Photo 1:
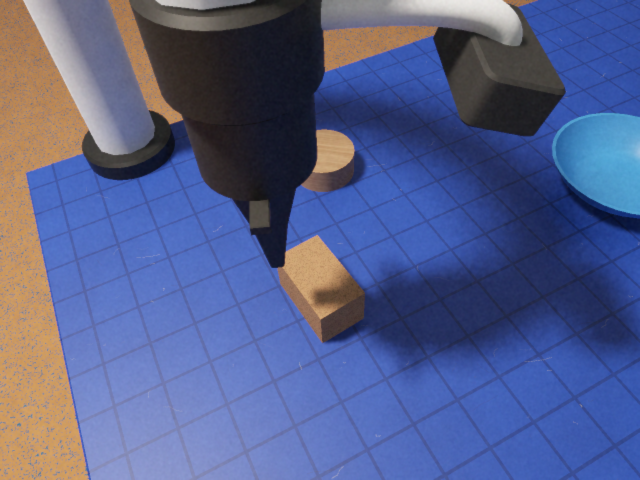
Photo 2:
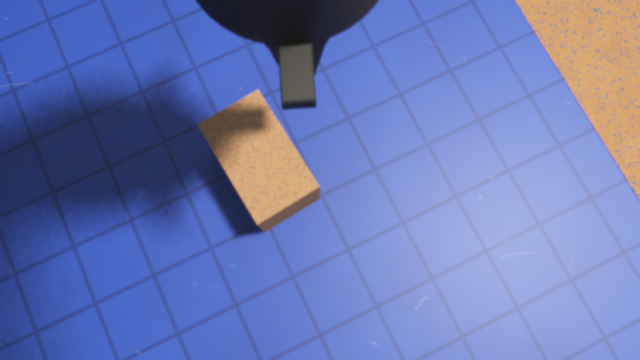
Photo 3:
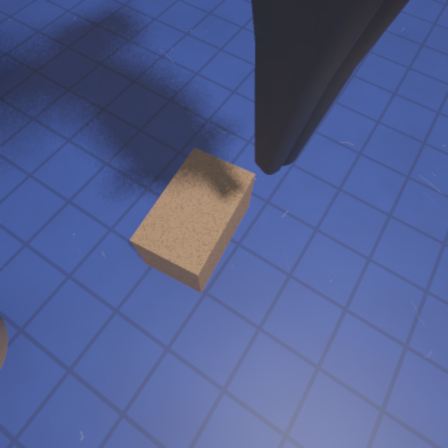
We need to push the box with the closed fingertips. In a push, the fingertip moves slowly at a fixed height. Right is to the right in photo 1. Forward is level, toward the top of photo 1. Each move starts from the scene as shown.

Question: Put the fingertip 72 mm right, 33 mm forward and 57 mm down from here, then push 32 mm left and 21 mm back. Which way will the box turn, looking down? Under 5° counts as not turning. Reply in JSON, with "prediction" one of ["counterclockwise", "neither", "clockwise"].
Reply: {"prediction": "clockwise"}

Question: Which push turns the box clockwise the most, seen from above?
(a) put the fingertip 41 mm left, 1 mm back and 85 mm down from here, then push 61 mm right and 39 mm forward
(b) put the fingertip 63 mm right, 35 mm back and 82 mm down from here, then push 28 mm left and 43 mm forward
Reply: (a)

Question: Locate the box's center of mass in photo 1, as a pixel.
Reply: [319, 288]

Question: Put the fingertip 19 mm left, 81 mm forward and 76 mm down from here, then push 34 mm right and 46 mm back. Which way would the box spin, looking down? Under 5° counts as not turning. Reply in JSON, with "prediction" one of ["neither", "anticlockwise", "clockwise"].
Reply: {"prediction": "neither"}

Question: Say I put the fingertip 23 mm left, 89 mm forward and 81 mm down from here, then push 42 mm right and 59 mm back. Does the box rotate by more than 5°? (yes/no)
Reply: no

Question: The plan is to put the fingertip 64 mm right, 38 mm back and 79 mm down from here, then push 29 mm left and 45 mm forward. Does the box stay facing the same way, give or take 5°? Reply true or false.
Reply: true

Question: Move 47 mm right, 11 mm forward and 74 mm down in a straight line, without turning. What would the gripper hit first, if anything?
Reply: The box
